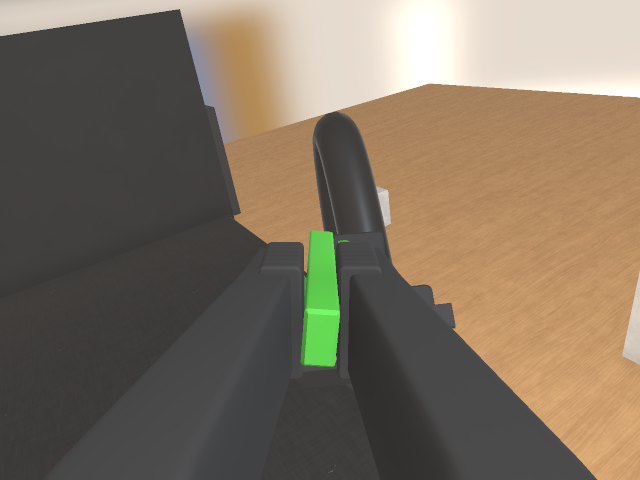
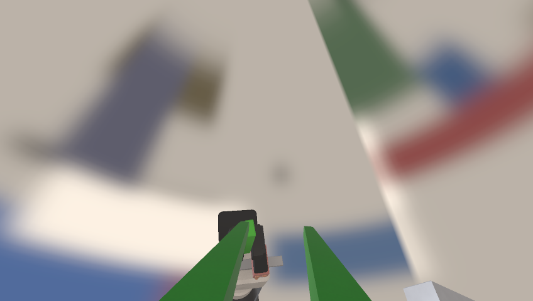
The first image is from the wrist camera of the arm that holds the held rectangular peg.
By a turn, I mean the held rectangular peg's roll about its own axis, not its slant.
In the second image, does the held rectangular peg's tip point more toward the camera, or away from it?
toward
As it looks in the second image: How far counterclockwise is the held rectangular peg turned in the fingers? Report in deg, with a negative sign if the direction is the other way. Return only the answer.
4
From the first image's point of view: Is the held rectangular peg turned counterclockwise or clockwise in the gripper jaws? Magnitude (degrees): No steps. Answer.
4° clockwise
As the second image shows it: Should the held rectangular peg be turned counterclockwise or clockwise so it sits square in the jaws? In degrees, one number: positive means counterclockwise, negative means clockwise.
-4
